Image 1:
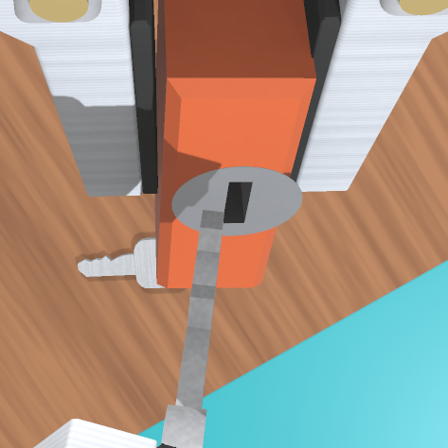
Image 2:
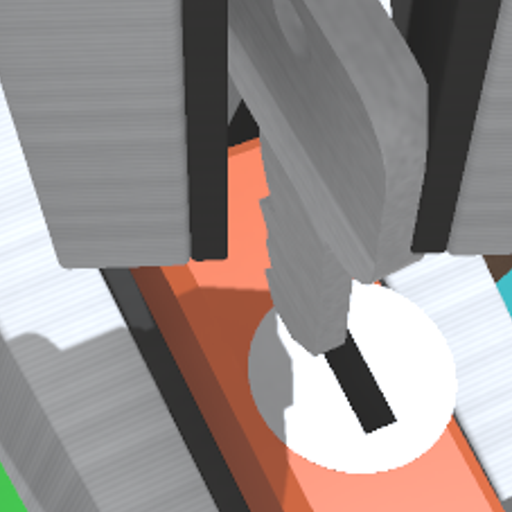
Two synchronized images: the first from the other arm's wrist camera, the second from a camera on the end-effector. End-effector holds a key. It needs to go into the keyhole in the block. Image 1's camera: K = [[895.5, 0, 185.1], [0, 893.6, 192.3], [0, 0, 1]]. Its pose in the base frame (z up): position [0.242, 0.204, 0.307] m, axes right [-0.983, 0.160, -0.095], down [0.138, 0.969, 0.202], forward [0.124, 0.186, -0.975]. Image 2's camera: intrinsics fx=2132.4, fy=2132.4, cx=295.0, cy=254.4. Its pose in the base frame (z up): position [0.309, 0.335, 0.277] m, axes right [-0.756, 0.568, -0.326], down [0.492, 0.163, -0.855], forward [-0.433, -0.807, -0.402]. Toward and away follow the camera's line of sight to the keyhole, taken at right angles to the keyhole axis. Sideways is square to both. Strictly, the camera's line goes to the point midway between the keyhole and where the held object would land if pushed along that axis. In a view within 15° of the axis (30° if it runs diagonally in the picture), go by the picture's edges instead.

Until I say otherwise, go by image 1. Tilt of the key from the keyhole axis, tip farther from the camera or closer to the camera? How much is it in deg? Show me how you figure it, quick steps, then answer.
If it were straight, the key would be seen about 59° from end-on
It's seen about 58° from end-on
Its back end leans 59 - 58 = 1° closer to the camera, so its tip points farther from the camera
=> 1 degree farther

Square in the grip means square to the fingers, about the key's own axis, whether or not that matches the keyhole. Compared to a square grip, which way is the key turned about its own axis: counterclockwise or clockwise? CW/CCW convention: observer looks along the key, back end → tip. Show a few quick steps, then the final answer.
Across its tip, its midline runs from [202, 216] to [223, 218]
Square in the fingers, that would run from [203, 213] to [222, 220]
So it's rolled about 25° counterclockwise
=> Counterclockwise

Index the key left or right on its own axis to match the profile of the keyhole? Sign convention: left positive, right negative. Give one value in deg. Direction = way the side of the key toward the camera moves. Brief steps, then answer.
Across its tip, its midline runs from [202, 216] to [223, 218]
Matched to the keyhole, that would run from [202, 215] to [223, 218]
So it's rolled about 2° left
=> -2

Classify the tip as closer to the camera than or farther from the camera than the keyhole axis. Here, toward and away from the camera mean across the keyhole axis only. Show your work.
Image 1: tip at [213, 217], keyhole at [236, 203]
Image 2: tip at [297, 315], keyhole at [352, 374]
Let g be the gap along the axis, d the offset away from image 1's camera, and s the offset to the right in image 1
s ≈ -2.6 mm
In image 1 it looks 1.3 mm out along the axis: 0.85 g + 0.52 d + 0.01 s = 1.3
In image 2 it looks -4.9 mm across the axis (right is positive): 0.84 d + 0.54 s = -4.9
Solving: g = 4.1 mm, d = -4.2 mm
=> Closer

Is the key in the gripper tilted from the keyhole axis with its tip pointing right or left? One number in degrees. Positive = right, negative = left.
9

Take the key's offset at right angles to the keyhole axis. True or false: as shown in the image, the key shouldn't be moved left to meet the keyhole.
True

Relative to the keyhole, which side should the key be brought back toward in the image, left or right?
Right

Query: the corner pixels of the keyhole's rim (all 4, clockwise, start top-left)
[229, 181], [252, 181], [244, 222], [222, 222]

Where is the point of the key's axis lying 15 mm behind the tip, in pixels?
[196, 352]

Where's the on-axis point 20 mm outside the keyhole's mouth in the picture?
[251, 378]

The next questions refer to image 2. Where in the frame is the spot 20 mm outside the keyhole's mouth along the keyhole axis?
[421, 231]

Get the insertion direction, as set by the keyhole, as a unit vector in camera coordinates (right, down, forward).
[-0.18, 0.47, 0.87]

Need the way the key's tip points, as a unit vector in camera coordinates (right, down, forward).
[-0.03, 0.42, 0.91]

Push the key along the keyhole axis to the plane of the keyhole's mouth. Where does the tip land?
[287, 342]

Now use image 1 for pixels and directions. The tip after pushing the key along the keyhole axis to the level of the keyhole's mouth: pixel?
[211, 184]

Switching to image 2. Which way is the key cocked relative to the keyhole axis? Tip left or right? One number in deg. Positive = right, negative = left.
7

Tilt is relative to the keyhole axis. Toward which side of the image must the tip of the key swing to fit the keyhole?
Left
